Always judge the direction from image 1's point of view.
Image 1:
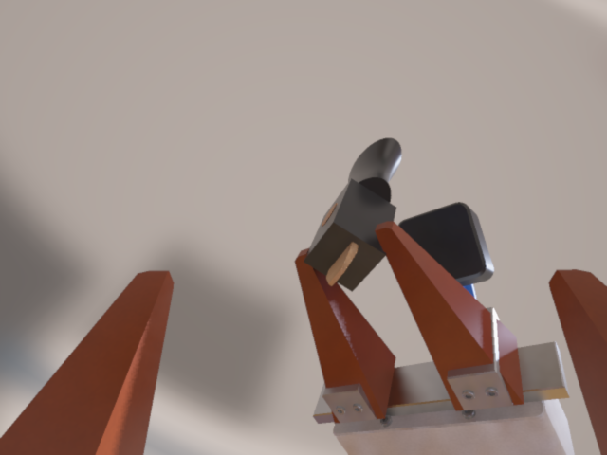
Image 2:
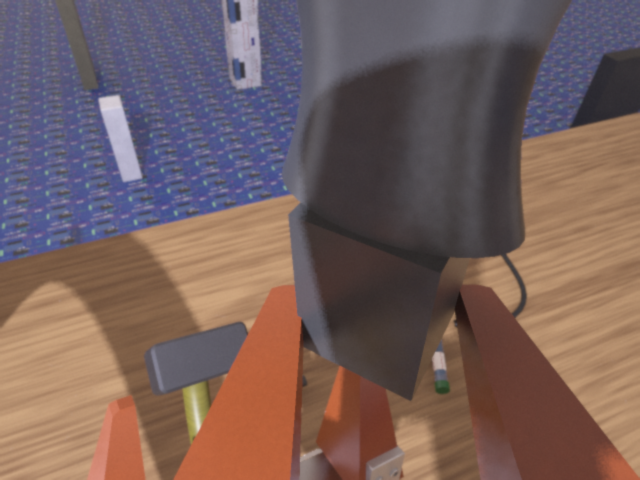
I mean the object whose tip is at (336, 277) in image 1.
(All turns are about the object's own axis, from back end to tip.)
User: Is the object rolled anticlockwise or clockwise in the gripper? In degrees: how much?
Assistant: anticlockwise, 29.9°
